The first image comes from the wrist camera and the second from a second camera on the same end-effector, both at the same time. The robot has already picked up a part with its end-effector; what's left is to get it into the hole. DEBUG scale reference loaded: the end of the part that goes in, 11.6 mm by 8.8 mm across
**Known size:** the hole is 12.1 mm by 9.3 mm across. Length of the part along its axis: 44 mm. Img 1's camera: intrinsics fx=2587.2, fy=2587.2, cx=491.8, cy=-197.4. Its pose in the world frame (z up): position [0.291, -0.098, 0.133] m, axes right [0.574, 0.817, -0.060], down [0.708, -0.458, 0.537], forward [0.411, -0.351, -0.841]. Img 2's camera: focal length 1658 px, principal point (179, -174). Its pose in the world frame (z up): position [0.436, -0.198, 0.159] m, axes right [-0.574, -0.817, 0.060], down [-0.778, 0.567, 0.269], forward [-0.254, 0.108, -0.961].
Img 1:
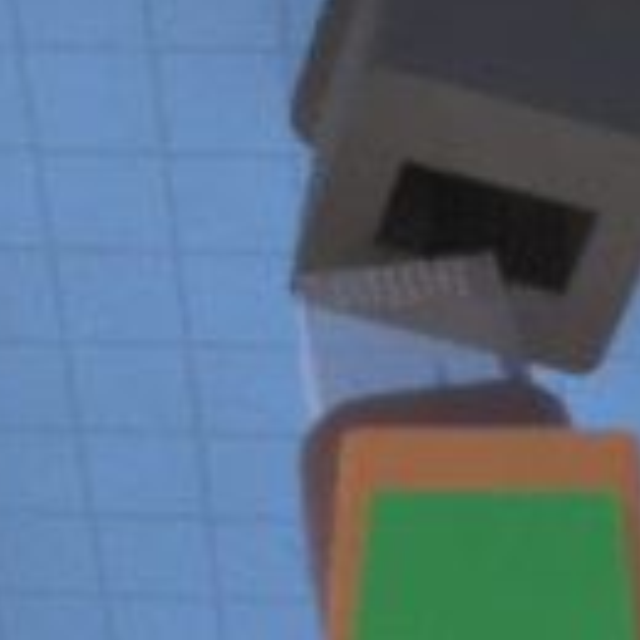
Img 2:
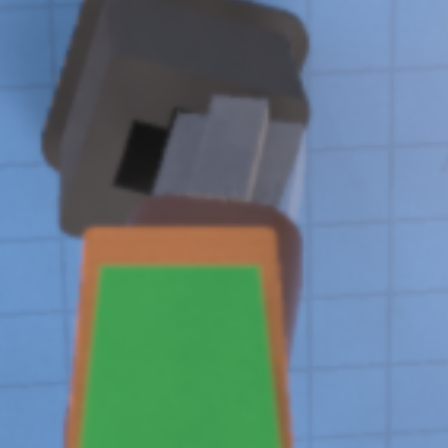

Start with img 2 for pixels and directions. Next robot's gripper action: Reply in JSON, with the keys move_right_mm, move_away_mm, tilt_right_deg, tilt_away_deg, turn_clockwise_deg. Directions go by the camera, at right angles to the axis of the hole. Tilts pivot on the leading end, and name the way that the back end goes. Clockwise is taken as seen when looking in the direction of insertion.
{"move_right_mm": -5.6, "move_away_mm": 2.8, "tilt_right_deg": 15, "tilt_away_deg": -7, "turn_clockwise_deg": 17}
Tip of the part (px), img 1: (396, 309)
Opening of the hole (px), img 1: (485, 228)
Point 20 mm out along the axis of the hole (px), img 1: (461, 485)
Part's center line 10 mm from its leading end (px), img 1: (421, 412)
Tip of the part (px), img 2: (241, 146)
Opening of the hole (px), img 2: (184, 168)
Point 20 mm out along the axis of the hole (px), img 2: (199, 281)
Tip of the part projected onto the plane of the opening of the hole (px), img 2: (238, 131)
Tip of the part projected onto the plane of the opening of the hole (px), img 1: (401, 271)
